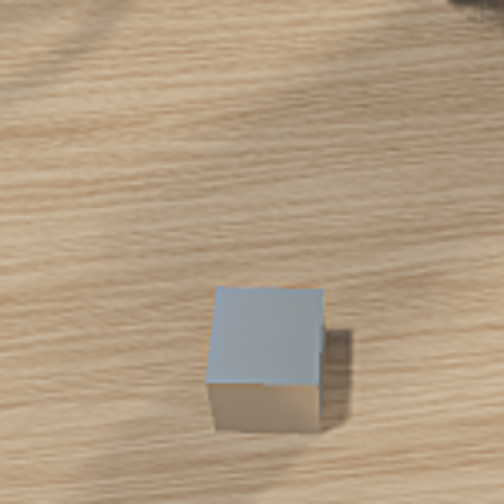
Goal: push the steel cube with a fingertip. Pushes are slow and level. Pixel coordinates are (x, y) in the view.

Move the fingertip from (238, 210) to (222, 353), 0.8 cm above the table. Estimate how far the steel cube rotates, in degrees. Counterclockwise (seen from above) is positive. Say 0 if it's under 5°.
29
